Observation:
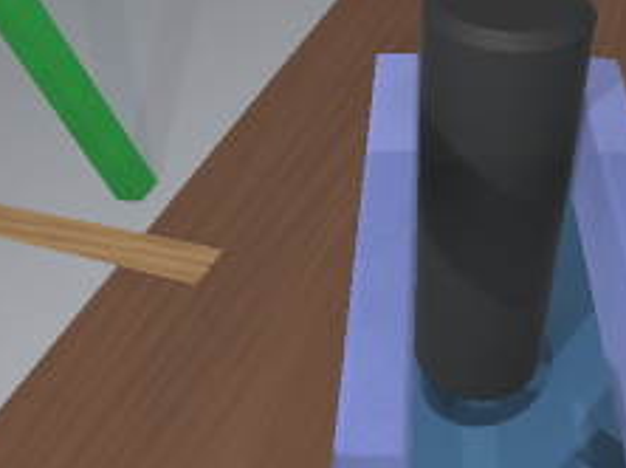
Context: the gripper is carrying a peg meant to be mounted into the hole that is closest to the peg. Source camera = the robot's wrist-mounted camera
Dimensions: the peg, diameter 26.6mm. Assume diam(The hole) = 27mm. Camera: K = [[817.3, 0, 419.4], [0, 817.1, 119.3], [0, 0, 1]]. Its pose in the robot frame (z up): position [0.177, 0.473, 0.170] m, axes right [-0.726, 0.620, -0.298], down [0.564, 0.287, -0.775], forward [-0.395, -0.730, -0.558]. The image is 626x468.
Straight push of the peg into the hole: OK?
Not yet. Swing the peg's top 18 degrees to the left and 5 degrees further from the camera, pivoting on its tip. Move the peg 0.7 mm to the right and 0.8 mm nearer to the camera. Then slide it straight in.
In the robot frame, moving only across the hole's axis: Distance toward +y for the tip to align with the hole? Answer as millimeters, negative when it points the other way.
1.0
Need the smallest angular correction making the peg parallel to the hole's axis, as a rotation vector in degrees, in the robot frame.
[12, 14, 0]
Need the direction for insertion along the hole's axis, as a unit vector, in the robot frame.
[0.00, 0.00, -1.00]
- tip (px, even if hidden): (476, 352)
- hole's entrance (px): (485, 365)
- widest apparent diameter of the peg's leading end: 107 px
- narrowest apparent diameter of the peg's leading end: 86 px
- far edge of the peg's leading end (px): (461, 312)
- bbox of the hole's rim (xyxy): [424, 314, 547, 422]
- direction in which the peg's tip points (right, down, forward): [-0.02, 0.81, 0.59]
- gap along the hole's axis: 3.7 mm
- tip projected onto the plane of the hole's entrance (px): (481, 363)
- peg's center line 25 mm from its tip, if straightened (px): (443, 273)
